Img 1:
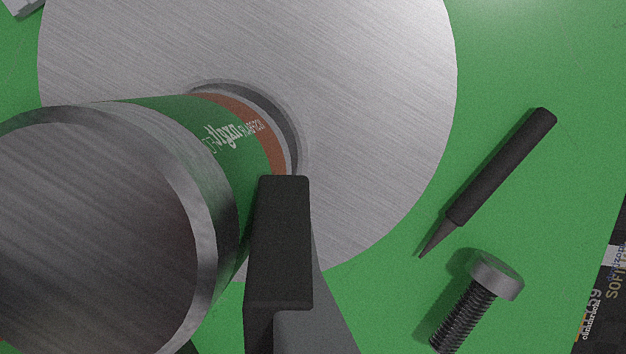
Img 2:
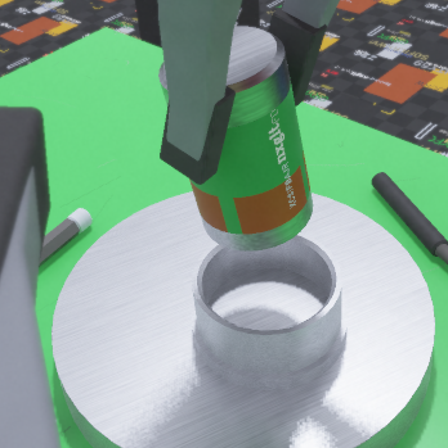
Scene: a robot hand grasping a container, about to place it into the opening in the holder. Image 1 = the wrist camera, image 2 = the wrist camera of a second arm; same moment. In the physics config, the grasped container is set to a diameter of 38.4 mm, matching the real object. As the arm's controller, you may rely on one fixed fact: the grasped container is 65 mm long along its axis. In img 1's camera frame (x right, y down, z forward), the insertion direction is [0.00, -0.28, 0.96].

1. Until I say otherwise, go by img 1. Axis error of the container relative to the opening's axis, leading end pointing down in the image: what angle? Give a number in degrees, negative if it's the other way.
5
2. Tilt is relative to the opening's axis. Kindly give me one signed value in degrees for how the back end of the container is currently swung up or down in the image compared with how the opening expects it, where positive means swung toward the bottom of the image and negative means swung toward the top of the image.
-5°
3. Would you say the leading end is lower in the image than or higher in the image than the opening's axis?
Higher
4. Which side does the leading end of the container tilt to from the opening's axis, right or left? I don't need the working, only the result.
Right
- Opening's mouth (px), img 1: (223, 159)
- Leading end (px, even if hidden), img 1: (219, 166)
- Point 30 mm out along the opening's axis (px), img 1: (201, 188)
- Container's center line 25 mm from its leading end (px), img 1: (184, 187)
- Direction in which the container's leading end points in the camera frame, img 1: [0.12, -0.20, 0.97]
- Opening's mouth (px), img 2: (265, 276)
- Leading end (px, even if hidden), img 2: (258, 214)
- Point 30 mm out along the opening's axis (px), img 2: (261, 211)
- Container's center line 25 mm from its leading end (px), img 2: (244, 158)
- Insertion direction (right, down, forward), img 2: [0.10, 0.84, 0.53]
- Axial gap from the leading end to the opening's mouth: 24.2 mm
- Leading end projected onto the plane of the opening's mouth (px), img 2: (261, 265)
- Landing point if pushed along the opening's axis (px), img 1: (234, 146)
